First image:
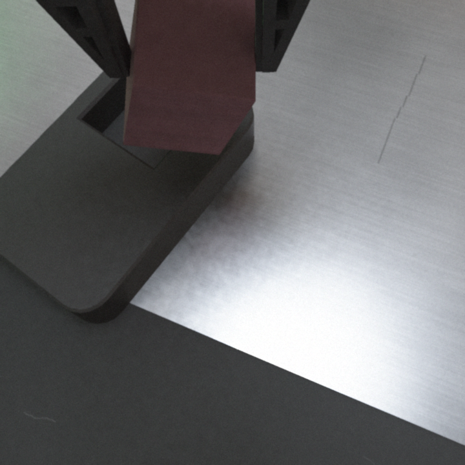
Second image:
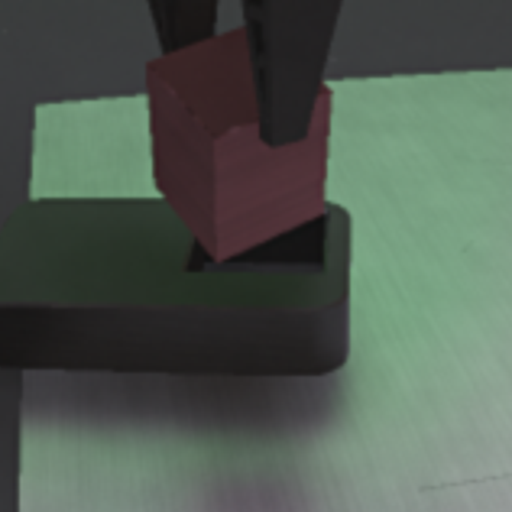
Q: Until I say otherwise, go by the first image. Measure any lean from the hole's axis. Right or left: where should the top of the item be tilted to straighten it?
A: left
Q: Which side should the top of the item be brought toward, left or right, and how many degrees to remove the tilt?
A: Left, 14°
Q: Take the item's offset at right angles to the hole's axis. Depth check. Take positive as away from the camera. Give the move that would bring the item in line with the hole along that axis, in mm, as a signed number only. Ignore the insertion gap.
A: +16.5
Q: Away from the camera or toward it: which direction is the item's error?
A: Toward the camera.
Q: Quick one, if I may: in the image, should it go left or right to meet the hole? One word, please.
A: left
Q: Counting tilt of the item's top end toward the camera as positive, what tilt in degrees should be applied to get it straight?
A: -14°
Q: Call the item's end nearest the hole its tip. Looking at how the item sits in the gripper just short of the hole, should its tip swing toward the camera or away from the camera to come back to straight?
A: Its tip should swing 14° toward the camera.
